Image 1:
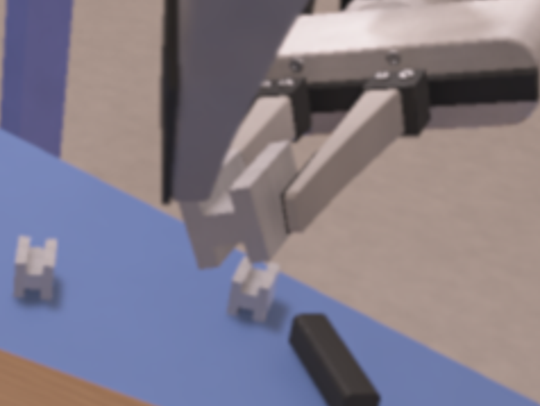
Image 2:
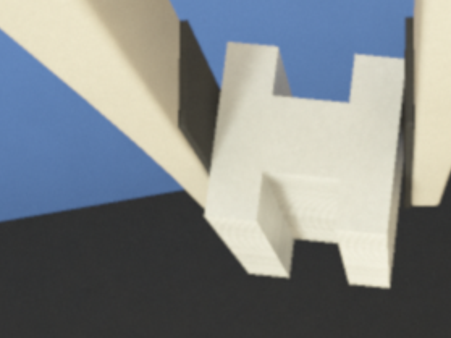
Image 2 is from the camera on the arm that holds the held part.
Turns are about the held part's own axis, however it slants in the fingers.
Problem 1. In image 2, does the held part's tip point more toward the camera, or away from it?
Away
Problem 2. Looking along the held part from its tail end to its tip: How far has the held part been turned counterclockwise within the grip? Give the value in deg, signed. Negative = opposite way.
-7
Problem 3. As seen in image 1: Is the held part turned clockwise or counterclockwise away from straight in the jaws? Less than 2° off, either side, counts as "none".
Counterclockwise
